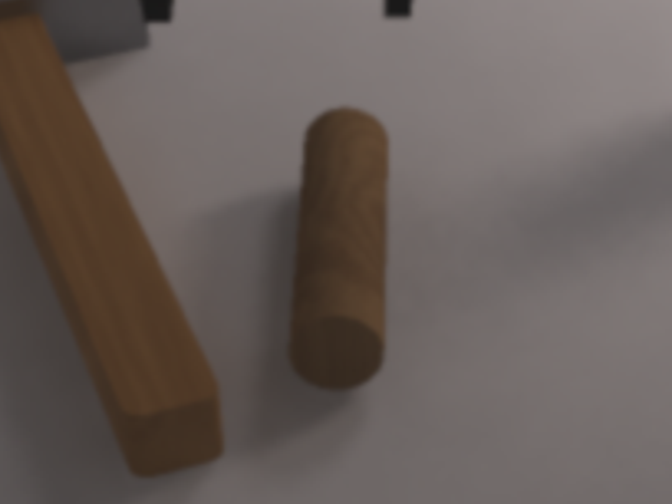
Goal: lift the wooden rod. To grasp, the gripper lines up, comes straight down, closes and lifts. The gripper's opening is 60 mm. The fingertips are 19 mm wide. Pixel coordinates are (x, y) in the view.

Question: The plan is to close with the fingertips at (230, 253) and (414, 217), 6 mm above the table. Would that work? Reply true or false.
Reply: true
